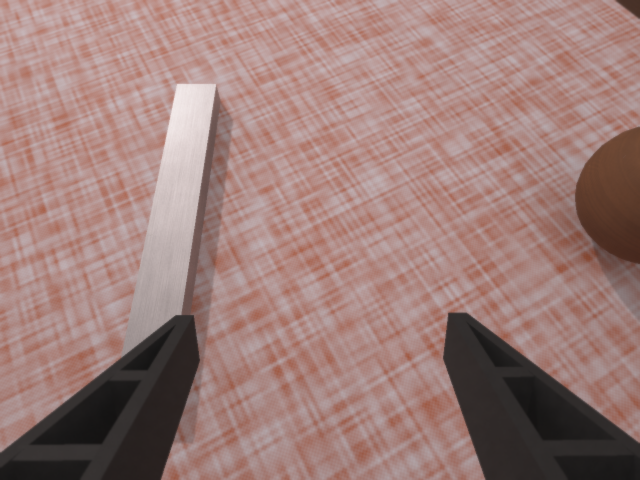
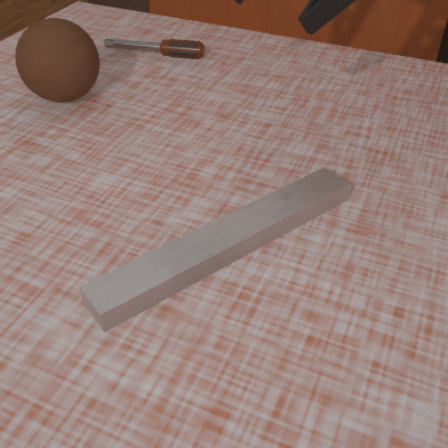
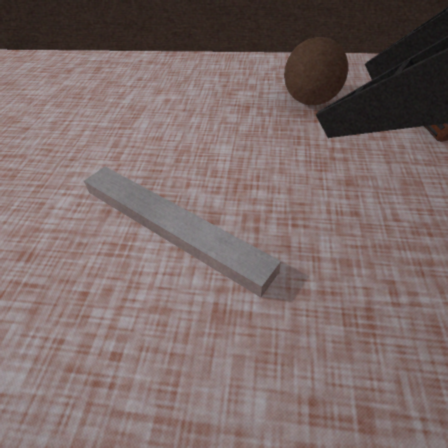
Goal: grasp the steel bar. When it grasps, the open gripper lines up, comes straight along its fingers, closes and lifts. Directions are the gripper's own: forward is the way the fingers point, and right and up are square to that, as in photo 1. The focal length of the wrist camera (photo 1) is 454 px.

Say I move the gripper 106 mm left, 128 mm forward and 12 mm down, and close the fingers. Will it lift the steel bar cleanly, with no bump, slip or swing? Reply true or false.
false

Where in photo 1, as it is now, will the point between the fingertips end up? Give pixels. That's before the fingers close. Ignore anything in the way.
(119, 215)

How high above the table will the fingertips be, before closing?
9 mm

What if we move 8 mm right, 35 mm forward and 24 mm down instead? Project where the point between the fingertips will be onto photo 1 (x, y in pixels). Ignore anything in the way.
(344, 336)

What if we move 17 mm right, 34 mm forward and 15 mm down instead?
(372, 315)

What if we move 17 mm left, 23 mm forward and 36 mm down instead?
(269, 386)
